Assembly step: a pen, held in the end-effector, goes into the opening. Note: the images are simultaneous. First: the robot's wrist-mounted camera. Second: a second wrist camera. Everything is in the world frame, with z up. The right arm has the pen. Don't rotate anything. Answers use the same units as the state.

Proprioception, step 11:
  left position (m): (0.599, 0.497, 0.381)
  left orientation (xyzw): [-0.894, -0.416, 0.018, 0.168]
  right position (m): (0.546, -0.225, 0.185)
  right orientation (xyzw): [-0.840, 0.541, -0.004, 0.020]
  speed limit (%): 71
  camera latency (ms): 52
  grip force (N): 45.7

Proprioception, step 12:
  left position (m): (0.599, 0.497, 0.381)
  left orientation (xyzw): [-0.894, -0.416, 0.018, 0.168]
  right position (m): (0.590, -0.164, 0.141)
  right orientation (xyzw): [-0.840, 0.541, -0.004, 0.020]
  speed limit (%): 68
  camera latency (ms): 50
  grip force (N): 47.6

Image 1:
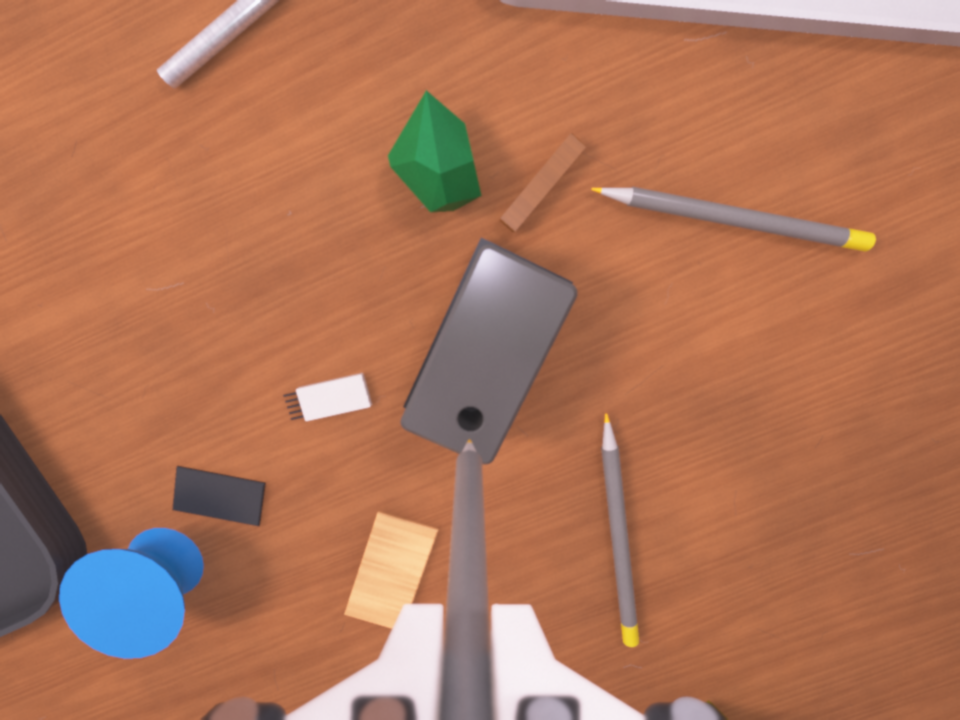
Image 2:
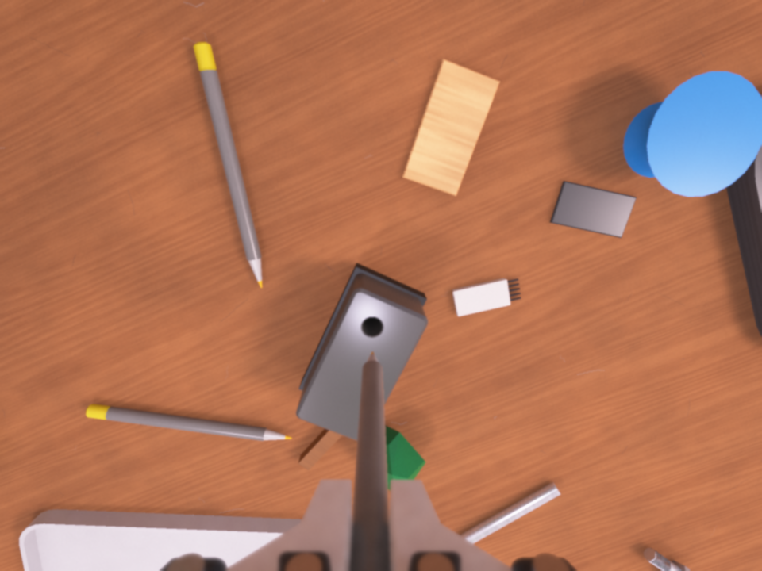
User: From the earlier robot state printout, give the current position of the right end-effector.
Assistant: (0.590, -0.164, 0.141)
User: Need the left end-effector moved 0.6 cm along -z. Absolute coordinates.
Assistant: (0.599, 0.497, 0.375)
